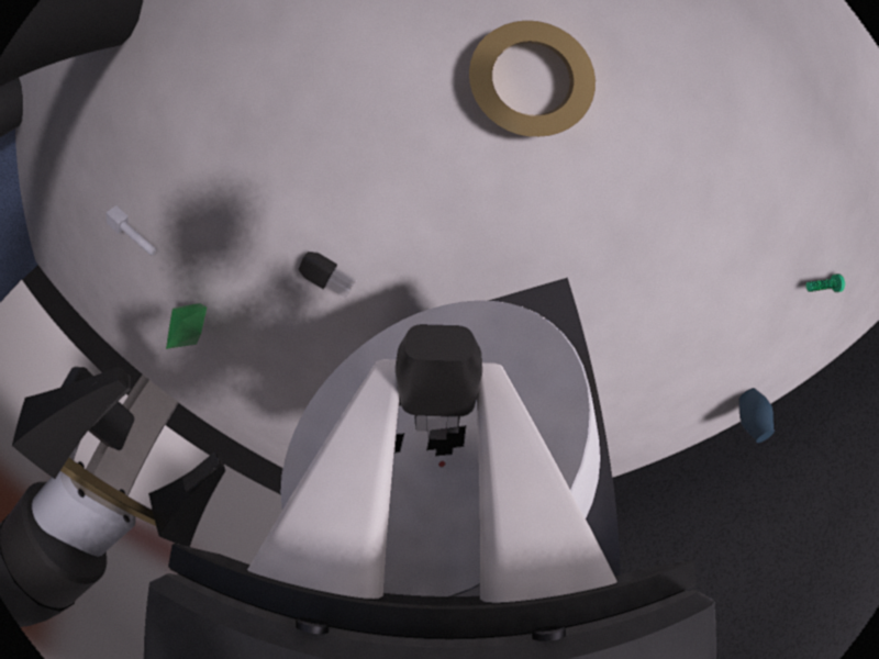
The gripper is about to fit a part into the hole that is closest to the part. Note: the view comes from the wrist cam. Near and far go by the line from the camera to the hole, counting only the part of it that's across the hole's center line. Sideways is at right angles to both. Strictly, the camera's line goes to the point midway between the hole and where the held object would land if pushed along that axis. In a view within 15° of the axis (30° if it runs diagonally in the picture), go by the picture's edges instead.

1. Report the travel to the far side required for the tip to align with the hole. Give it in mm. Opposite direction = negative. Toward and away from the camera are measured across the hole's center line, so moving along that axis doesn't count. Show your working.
Tip at (437, 421), hole at (446, 438)
Gap along the axis ≈ 7.6 mm
Pushed straight in, it lands at (448, 434)
Its miss has a component of 1.2 px to the far side
Scale that way ≈ 2.56 px/mm
Offset = 1.2 / 2.56 = 0.5 mm
Final answer: -0.5
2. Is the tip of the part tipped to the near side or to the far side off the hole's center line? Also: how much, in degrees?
24° to the far side
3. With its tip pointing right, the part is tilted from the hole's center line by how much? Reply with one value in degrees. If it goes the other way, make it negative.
-17
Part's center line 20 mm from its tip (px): (438, 384)
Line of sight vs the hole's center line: 40°
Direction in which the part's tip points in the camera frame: [-0.03, 0.67, 0.74]
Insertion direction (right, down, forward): [0.44, 0.70, 0.56]
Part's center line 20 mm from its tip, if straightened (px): (399, 378)
